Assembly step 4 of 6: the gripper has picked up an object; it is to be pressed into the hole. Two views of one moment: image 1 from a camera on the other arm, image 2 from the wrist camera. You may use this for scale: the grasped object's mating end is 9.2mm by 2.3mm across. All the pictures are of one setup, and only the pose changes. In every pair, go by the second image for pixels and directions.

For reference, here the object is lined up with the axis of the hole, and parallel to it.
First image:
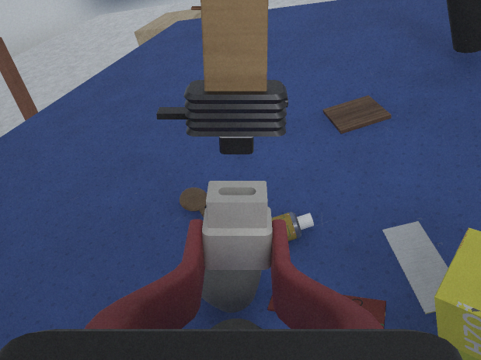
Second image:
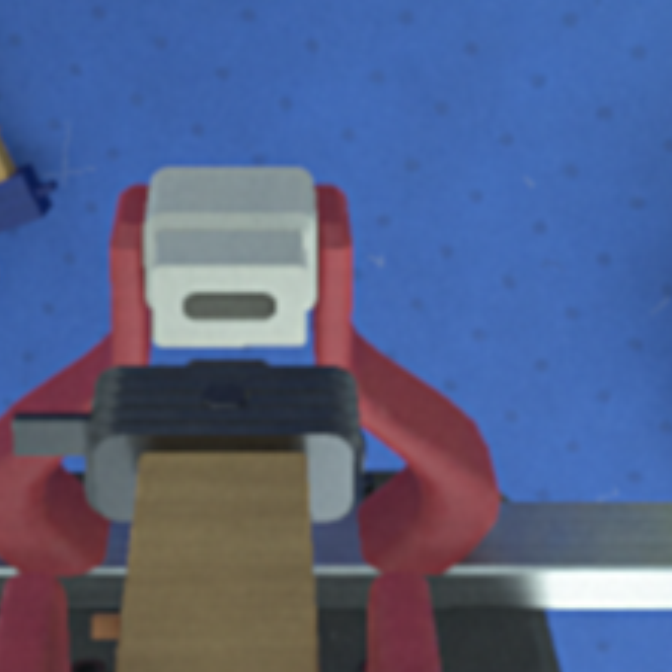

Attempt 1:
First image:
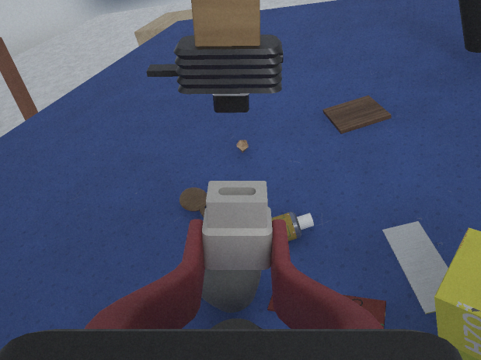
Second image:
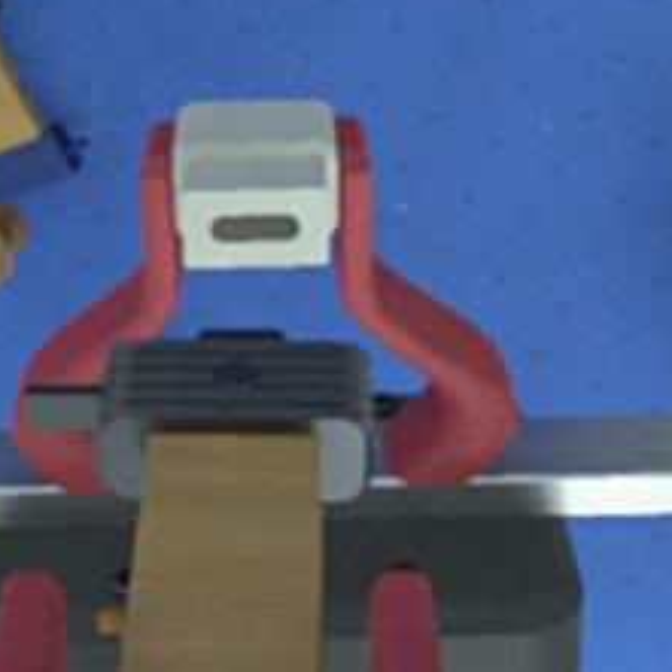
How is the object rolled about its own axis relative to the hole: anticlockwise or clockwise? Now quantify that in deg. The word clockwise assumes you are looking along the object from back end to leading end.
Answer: 2 degrees clockwise
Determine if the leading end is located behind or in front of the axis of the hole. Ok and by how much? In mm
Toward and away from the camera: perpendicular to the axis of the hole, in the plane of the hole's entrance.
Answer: 0.6 mm in front
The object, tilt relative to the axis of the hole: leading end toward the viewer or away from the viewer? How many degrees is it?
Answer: 4 degrees toward
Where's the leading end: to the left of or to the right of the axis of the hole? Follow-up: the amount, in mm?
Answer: 1.2 mm left
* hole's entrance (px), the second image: (255, 228)
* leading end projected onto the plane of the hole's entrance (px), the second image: (244, 223)
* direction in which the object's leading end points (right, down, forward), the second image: [0.02, -0.42, 0.91]

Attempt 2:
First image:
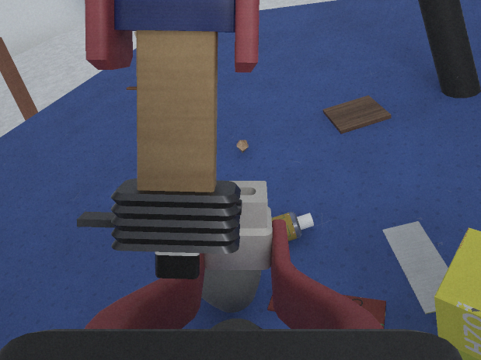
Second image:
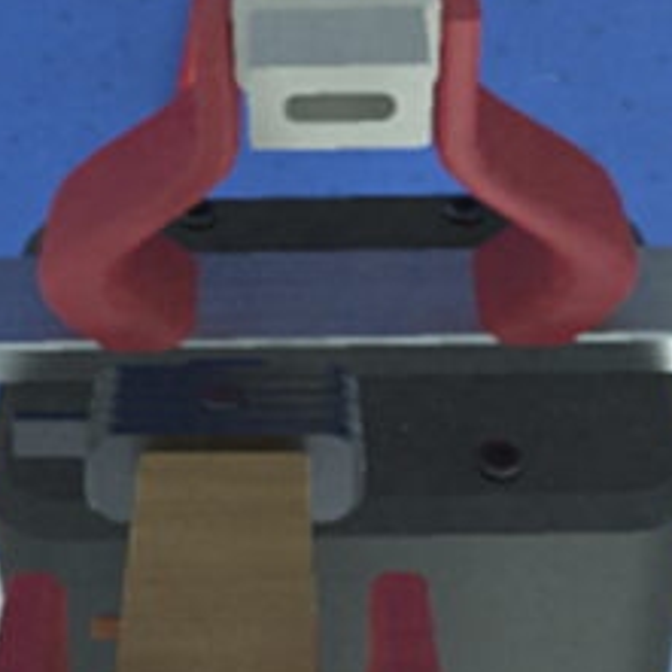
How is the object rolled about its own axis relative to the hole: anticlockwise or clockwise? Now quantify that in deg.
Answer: 2 degrees clockwise
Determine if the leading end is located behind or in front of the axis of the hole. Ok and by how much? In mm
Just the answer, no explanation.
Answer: 32.5 mm behind
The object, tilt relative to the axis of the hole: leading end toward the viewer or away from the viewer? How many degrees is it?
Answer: 18 degrees away
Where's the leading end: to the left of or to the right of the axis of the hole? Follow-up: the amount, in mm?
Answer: 11.0 mm left
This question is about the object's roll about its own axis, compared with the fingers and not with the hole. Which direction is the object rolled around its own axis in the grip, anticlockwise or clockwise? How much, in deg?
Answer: 0 degrees
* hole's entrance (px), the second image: (339, 108)
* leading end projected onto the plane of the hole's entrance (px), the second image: (228, 347)
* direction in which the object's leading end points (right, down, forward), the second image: [0.00, -0.34, 0.94]

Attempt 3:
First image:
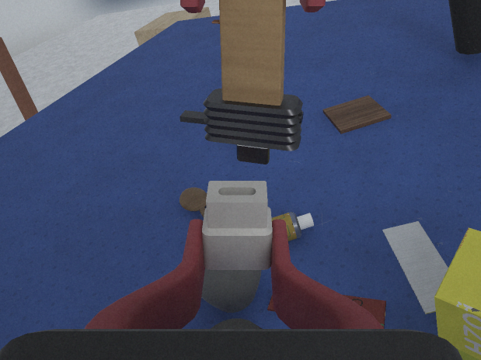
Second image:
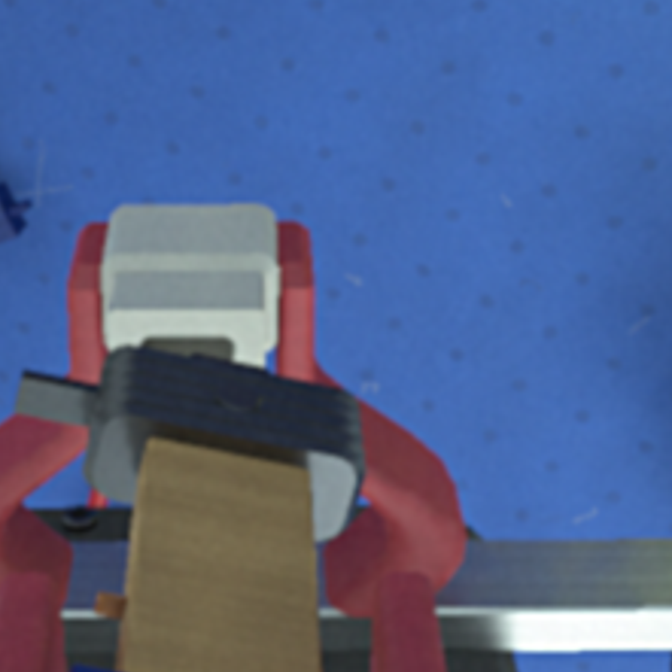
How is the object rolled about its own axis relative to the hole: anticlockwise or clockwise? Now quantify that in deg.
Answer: 14 degrees clockwise
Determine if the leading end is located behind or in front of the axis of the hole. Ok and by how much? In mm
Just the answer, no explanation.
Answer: 3.0 mm in front
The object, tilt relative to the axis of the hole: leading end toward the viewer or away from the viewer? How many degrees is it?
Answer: 0 degrees
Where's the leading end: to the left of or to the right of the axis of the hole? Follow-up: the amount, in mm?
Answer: 4.3 mm right
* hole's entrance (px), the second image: (187, 350)
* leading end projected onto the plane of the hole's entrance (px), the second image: (228, 327)
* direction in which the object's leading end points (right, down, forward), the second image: [0.00, -0.34, 0.94]
